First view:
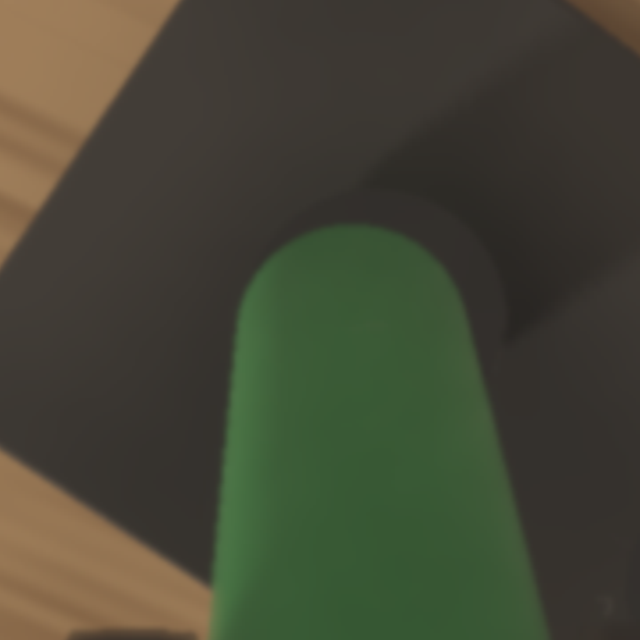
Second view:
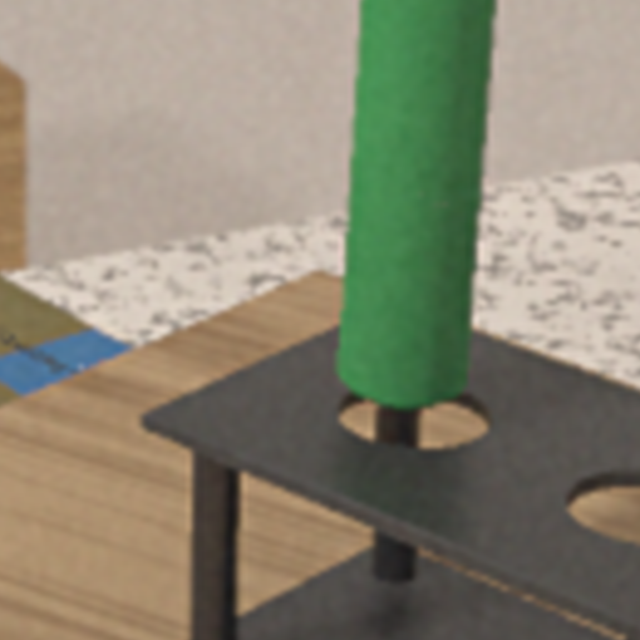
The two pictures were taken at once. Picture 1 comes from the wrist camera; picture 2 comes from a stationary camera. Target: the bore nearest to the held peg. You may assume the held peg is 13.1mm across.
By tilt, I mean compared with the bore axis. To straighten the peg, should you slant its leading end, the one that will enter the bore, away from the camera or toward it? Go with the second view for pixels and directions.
toward
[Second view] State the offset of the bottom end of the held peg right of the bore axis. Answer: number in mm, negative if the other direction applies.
-1.3
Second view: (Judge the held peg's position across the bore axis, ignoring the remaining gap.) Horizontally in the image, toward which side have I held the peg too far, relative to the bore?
The left.
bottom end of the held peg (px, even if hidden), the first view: (352, 333)
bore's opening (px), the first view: (375, 320)
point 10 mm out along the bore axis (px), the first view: (374, 354)
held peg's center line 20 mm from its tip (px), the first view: (360, 438)
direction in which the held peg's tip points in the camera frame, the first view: [-0.06, -0.37, 0.93]
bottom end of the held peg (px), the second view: (401, 382)
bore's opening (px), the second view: (414, 413)
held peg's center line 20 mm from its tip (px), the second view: (414, 202)
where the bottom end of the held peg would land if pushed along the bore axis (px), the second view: (400, 412)
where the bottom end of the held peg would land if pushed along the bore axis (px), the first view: (353, 322)
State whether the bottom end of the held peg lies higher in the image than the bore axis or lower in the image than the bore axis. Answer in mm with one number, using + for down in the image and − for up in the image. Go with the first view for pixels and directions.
0.1
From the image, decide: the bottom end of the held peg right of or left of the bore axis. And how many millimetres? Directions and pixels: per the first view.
1.3 mm left
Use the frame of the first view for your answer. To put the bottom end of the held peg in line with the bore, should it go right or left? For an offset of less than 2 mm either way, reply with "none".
none
